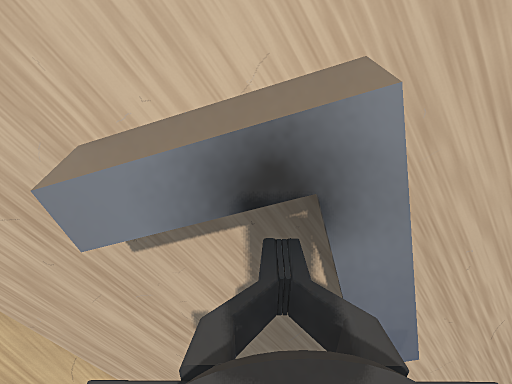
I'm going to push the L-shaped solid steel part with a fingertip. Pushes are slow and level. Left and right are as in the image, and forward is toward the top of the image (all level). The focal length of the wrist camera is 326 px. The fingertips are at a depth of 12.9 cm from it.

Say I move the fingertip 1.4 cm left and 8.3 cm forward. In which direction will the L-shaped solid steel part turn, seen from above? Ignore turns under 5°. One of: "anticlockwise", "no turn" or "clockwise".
clockwise

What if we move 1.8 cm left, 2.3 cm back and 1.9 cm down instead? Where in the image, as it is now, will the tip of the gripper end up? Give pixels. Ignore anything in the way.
(239, 262)

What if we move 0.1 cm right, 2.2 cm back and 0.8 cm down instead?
(278, 279)

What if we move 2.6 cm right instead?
(344, 257)

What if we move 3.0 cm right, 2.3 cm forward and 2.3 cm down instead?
(352, 178)
